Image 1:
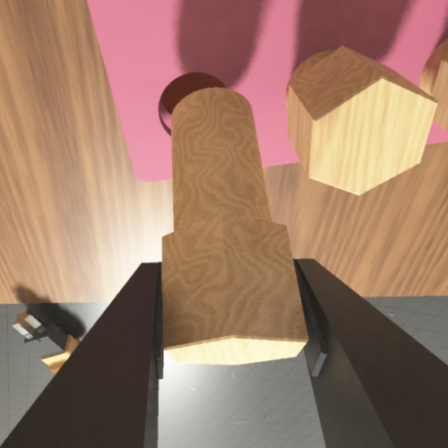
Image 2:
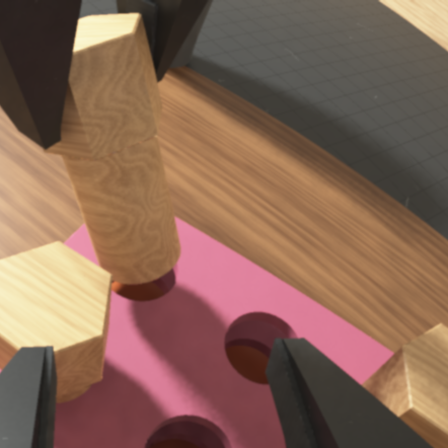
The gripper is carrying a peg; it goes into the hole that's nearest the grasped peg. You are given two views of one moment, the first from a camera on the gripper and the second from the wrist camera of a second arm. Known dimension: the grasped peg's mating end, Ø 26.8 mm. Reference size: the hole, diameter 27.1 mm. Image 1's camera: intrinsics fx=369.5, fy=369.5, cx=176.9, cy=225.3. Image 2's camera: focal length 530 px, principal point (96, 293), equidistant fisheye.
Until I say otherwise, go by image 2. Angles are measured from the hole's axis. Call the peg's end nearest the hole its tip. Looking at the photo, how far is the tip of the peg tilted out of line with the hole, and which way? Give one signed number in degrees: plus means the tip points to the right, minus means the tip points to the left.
18°
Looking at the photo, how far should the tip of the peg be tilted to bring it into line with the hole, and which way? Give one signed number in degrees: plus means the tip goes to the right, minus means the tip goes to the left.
-18°
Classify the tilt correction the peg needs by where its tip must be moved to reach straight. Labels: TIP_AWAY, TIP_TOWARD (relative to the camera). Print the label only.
TIP_AWAY
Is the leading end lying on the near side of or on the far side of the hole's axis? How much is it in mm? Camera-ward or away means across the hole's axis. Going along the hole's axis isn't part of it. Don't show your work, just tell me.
near side, 5.7 mm
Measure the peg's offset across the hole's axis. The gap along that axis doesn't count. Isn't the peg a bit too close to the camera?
Yes
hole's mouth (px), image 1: (195, 110)
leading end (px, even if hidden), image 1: (211, 116)
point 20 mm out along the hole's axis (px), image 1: (198, 135)
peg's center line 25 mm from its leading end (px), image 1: (217, 177)
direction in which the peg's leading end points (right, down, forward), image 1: [-0.03, -0.88, 0.48]
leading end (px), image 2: (140, 259)
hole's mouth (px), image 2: (139, 268)
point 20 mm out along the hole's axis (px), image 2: (144, 232)
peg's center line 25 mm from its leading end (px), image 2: (123, 195)
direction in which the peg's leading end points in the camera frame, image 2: [0.25, 0.71, 0.66]
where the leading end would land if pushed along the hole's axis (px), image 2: (137, 281)
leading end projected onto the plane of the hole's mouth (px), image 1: (208, 101)
